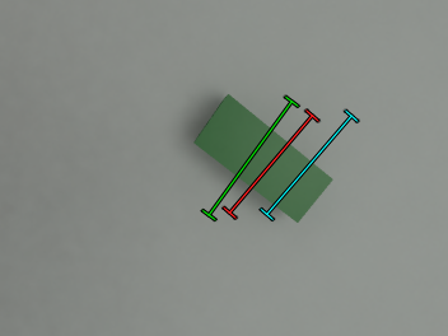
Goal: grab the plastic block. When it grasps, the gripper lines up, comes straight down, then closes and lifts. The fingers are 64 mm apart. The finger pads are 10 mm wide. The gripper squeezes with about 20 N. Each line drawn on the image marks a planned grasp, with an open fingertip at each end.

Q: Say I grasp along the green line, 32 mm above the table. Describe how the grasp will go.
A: The fingers miss it, and close on air.
